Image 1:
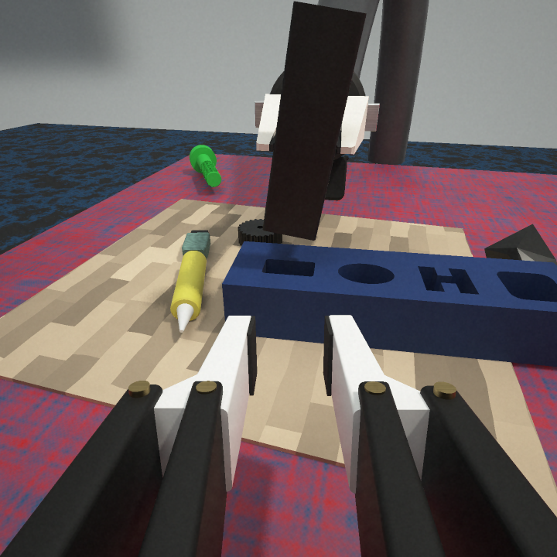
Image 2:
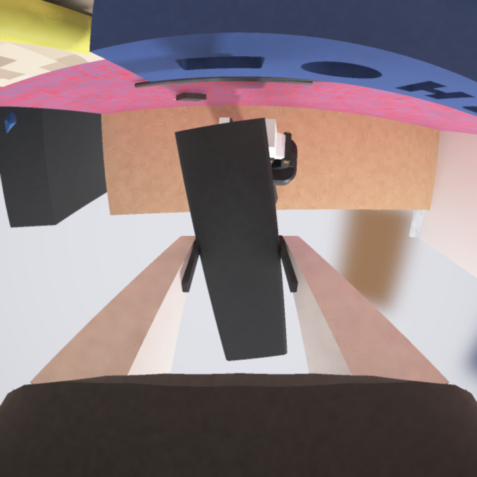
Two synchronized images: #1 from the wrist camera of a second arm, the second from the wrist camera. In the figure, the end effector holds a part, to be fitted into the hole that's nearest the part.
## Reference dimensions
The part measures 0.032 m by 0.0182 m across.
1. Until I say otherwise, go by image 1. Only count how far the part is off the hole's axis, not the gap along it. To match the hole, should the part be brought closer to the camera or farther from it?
Closer

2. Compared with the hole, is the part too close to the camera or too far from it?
Too far

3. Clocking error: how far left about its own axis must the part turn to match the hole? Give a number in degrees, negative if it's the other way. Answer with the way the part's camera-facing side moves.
0

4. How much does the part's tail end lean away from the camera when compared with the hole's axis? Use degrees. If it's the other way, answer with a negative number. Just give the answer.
-2

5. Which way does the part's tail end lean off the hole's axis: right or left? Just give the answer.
right

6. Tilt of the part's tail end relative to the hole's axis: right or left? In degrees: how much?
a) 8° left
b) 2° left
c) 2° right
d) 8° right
d
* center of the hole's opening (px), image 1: (288, 267)
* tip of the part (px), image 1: (290, 229)
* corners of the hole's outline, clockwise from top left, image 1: (266, 258), (315, 262), (313, 276), (261, 272)
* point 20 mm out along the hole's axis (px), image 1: (289, 238)
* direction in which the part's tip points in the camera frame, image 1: [-0.15, 0.83, 0.54]
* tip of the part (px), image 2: (220, 124)
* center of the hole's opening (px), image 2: (220, 63)
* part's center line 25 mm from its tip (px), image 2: (230, 188)
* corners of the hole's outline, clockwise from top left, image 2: (173, 59), (265, 56), (261, 68), (184, 70)
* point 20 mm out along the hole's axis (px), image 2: (221, 112)
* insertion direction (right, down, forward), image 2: [0.00, -0.93, -0.36]
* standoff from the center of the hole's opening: 25 mm
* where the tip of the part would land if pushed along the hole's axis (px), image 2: (220, 61)
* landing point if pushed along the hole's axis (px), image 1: (289, 265)
